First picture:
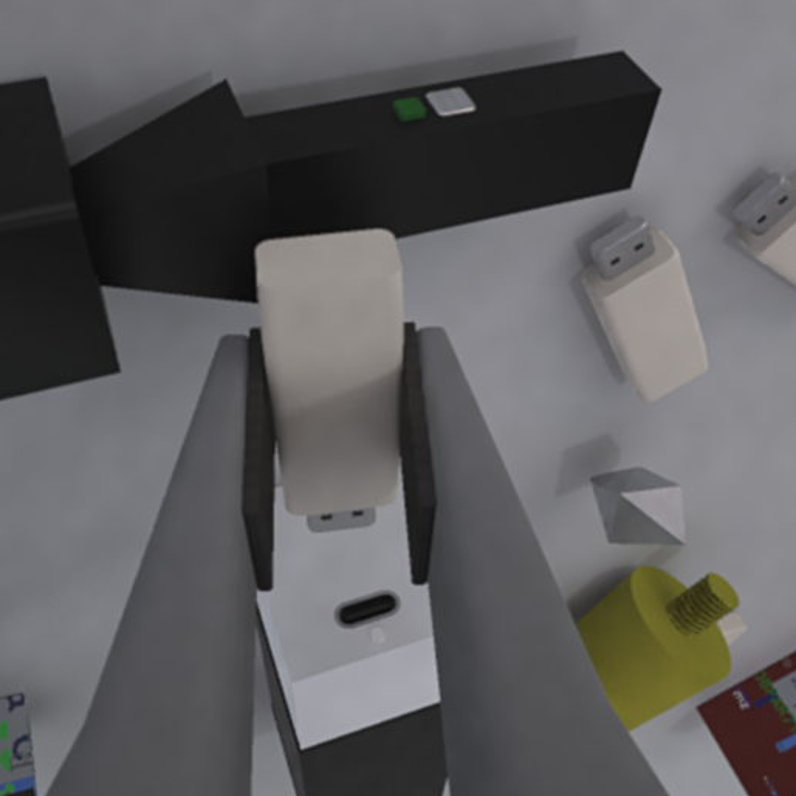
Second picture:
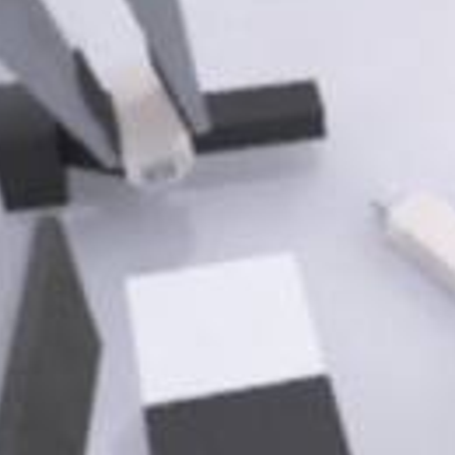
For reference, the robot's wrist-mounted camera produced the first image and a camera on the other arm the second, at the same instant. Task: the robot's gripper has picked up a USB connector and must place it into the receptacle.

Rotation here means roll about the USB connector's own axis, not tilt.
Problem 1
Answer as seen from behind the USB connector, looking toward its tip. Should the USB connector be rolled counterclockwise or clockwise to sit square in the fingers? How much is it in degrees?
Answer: 5.4° clockwise

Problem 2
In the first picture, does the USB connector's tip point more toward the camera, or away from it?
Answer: Away
